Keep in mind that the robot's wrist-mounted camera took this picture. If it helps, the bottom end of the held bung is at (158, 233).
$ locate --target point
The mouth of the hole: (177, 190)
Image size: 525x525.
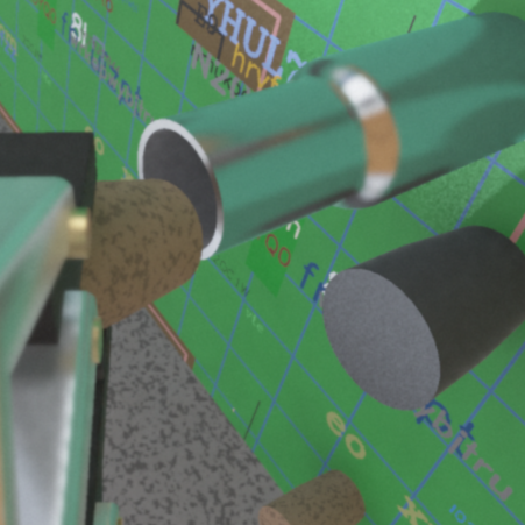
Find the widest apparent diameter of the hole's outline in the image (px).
128
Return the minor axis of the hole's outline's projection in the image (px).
65
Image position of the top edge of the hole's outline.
(155, 130)
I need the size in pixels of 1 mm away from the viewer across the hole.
2.8
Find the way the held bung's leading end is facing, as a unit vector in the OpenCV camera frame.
[0.65, -0.09, 0.75]
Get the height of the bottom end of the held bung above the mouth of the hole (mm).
8
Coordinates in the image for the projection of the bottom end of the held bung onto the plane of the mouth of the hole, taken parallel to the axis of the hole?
(194, 220)
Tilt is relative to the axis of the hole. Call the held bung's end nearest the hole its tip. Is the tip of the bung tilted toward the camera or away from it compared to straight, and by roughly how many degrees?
Away from the camera, 19°
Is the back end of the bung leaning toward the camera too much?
Yes
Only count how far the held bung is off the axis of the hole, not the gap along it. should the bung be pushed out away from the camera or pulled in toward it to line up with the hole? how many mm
pushed out away from the camera, 2 mm
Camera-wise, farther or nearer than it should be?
Nearer
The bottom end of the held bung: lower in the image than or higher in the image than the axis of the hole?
Lower
